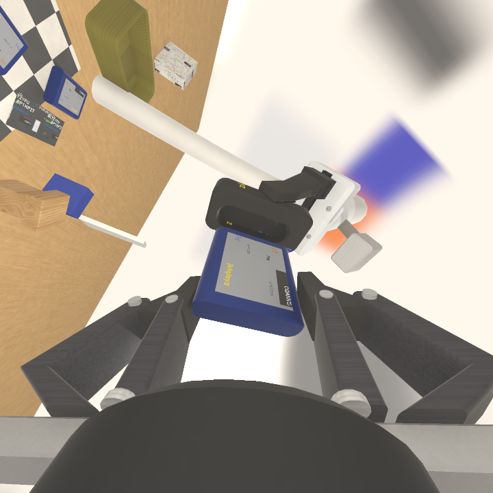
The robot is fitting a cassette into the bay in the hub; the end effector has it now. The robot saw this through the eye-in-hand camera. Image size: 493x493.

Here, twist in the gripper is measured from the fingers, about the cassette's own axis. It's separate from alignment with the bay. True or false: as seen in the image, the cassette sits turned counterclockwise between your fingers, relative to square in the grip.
False
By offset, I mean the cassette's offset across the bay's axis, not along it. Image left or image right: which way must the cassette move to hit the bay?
Image right
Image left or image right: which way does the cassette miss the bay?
Image left
